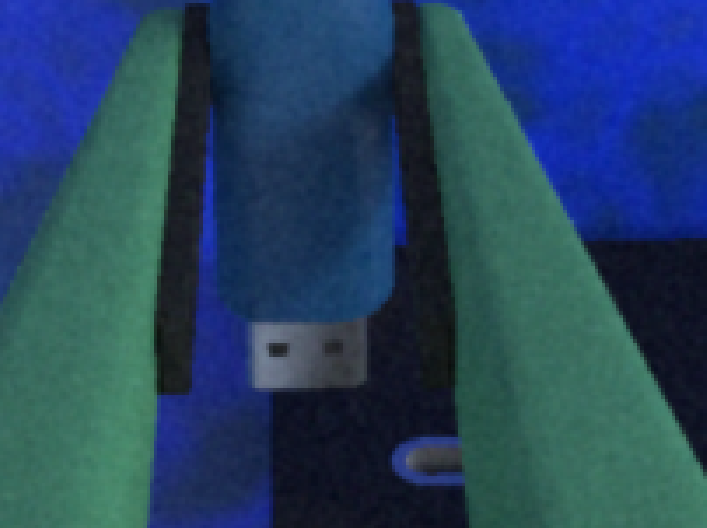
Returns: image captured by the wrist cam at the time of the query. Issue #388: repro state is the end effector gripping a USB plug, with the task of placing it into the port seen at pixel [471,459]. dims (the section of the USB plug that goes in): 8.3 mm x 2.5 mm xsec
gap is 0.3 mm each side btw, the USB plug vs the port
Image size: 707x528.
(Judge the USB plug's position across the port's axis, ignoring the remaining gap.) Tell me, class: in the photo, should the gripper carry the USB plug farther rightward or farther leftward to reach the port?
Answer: It should carry it farther rightward.
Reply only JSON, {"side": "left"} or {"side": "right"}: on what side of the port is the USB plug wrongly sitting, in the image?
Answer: {"side": "left"}
